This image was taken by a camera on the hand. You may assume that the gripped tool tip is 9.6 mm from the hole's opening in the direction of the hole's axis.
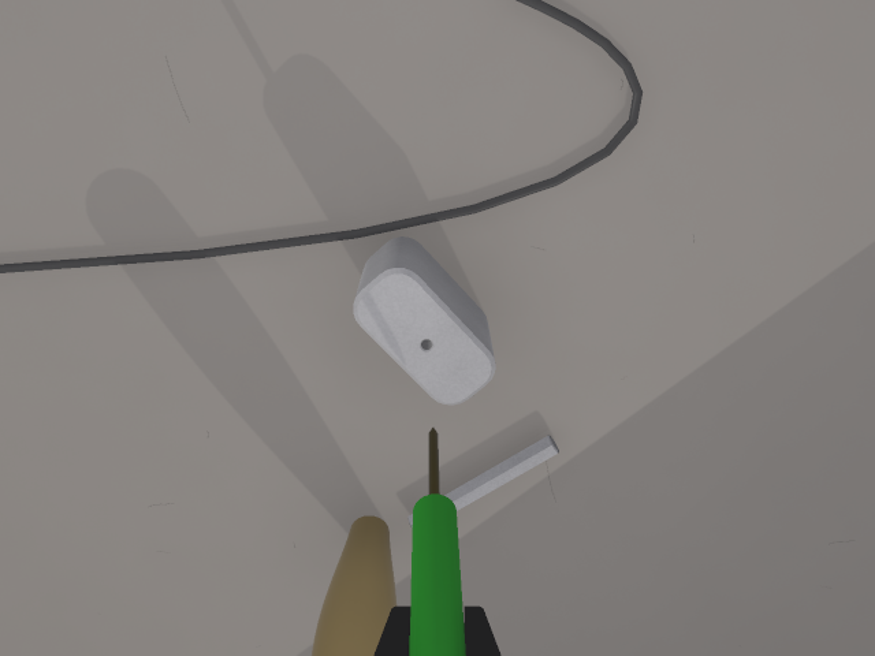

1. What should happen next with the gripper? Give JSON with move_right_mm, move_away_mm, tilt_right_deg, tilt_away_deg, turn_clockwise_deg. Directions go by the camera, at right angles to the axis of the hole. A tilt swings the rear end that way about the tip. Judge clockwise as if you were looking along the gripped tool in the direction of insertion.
{"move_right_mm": -2.0, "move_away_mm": -21.0, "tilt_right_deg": -1, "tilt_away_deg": 0, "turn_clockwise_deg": 0}
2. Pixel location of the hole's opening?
[426, 345]
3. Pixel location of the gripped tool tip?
[433, 427]
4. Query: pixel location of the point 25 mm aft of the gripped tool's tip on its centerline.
[434, 476]
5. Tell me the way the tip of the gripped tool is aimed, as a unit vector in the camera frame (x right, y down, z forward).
[-0.02, -0.37, 0.93]
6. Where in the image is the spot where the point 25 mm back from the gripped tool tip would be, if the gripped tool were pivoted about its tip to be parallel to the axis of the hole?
[433, 476]
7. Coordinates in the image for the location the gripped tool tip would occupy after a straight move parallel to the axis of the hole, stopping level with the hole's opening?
[433, 411]
